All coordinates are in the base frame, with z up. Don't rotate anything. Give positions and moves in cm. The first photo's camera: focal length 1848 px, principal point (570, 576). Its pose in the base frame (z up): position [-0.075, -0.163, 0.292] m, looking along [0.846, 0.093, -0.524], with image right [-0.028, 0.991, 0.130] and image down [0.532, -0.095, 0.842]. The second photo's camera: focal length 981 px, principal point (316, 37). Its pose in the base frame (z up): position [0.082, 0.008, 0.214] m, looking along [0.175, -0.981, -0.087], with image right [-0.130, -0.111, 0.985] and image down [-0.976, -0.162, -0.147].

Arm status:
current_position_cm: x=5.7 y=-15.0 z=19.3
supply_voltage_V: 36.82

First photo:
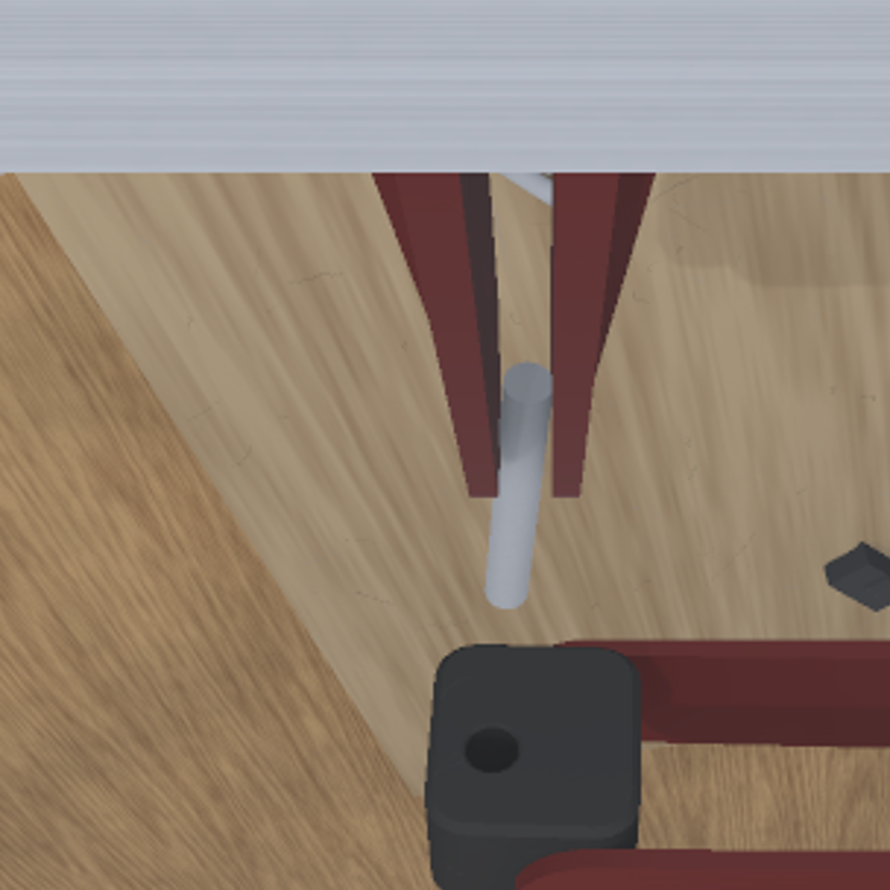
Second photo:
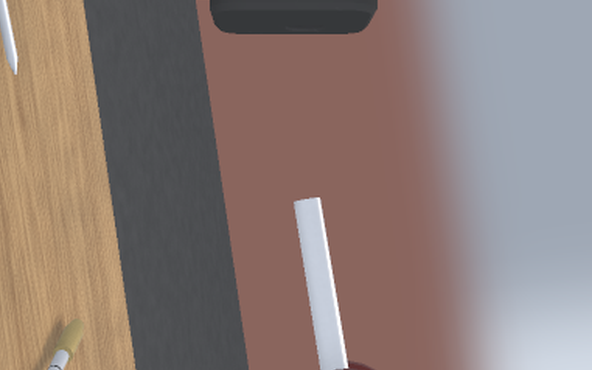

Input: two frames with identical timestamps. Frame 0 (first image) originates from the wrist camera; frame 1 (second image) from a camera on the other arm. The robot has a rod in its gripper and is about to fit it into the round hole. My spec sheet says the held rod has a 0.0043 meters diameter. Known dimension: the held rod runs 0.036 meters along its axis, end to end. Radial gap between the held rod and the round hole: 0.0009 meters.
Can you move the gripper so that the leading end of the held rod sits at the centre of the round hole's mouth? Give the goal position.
x=8.6 y=-15.2 z=19.6
